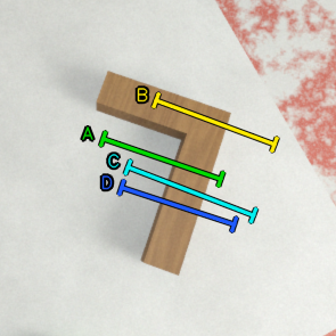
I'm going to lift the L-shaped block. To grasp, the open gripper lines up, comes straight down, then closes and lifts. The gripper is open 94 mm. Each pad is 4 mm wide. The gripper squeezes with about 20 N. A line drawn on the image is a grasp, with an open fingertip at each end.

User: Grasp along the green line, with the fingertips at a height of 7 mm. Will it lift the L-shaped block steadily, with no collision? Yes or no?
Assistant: Yes
